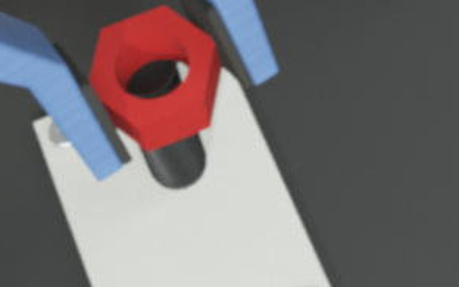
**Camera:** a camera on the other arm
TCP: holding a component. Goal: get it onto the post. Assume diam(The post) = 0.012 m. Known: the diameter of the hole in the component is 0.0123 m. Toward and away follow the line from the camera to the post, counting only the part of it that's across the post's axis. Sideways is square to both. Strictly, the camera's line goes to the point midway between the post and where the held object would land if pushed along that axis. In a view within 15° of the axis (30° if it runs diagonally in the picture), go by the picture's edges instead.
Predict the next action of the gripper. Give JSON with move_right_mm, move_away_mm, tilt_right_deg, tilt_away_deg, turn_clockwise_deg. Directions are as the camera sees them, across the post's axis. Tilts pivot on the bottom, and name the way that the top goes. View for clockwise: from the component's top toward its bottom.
{"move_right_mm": -1.6, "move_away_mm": 8.6, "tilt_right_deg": 0, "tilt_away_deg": 0, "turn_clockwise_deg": 0}
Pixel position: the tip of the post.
(142, 66)
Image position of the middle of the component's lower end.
(161, 91)
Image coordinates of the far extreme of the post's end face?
(132, 39)
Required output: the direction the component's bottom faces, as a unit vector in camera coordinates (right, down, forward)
[0.08, 0.51, 0.86]
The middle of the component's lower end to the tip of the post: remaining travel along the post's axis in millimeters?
5.5 mm
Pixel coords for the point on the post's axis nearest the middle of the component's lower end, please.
(136, 52)
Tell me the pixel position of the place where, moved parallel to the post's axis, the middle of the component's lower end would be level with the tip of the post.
(165, 105)
